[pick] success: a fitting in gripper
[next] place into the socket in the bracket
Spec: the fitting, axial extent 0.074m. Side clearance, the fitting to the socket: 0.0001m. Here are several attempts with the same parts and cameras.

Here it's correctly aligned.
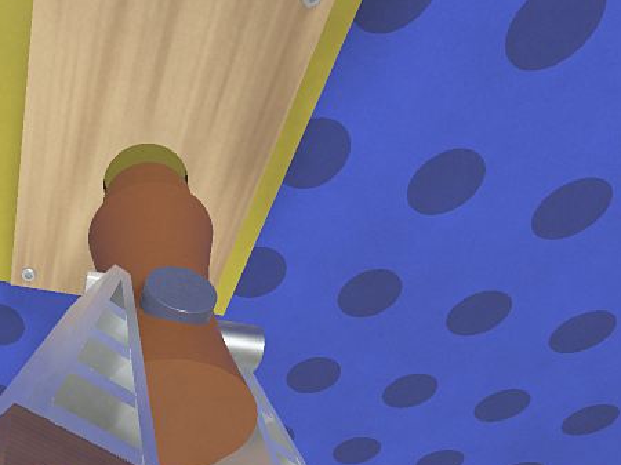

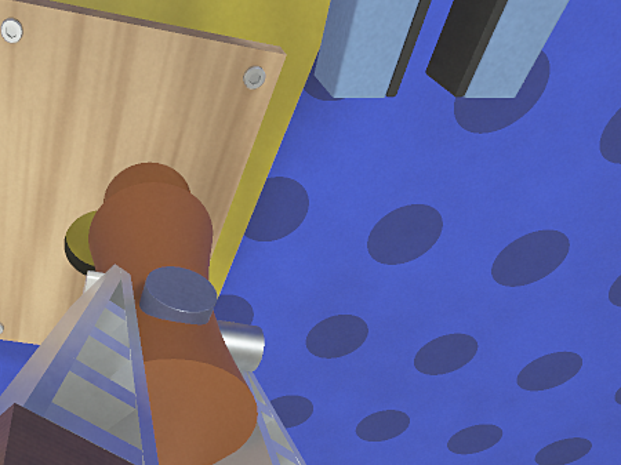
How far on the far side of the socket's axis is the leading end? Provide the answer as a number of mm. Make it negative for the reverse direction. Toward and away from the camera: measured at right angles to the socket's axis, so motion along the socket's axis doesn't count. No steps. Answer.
-14.0
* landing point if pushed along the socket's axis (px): (146, 200)

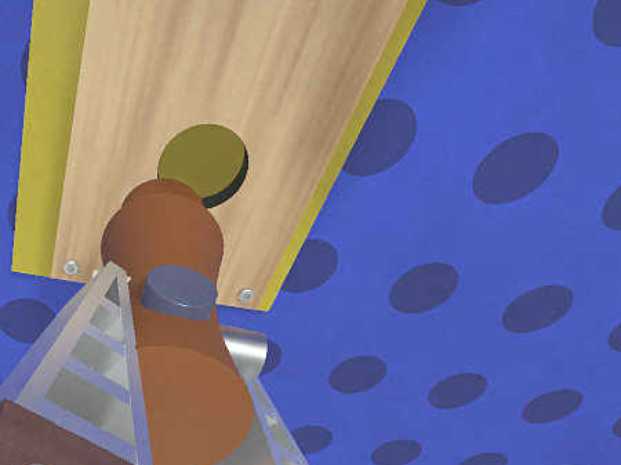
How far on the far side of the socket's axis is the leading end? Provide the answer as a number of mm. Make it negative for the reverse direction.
+9.3
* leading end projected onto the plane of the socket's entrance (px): (161, 211)

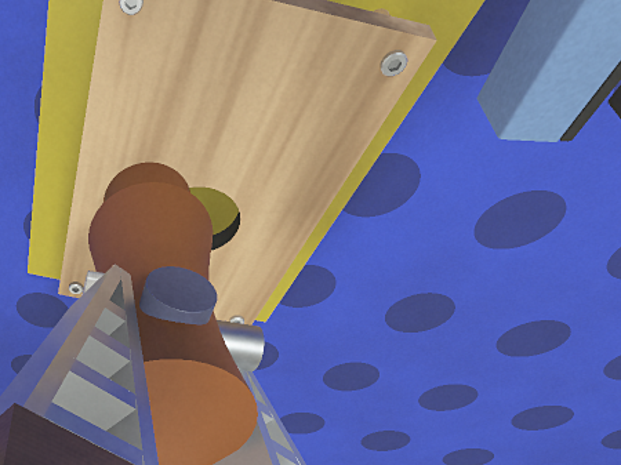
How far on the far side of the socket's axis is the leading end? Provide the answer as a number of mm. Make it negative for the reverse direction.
-8.0
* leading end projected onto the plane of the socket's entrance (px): (147, 196)

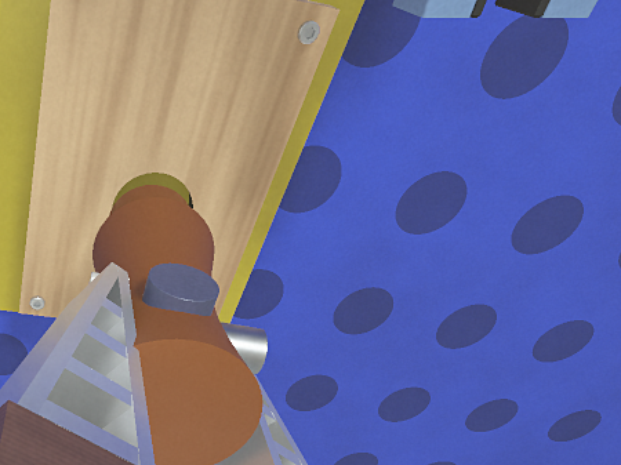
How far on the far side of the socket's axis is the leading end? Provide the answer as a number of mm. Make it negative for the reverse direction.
-1.4
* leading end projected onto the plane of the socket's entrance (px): (146, 208)

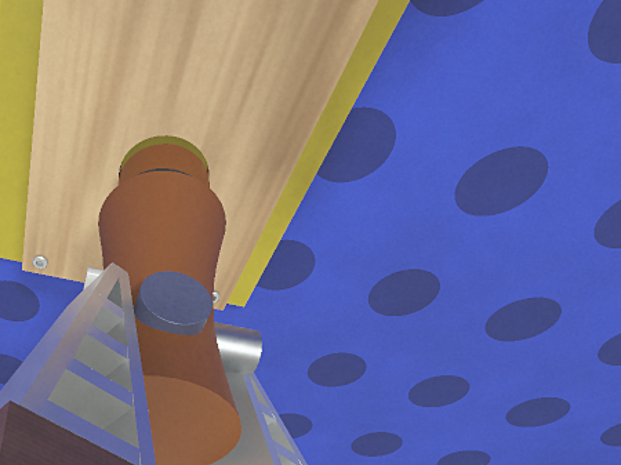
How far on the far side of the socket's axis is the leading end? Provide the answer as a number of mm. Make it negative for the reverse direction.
-0.1
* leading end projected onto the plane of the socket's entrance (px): (163, 177)

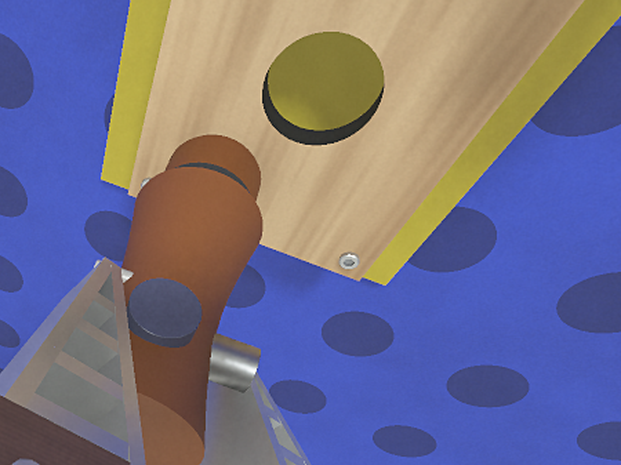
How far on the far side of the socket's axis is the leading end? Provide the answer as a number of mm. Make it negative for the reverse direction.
+25.6
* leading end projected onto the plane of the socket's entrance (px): (214, 173)

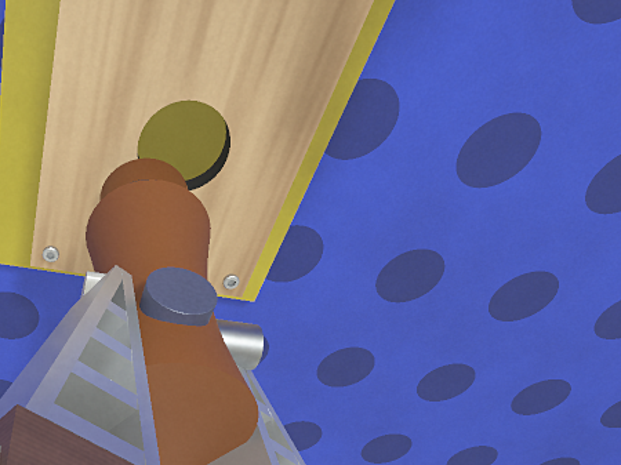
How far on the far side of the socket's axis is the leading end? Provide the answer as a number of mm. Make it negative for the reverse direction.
+9.0
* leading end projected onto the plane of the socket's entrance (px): (143, 193)
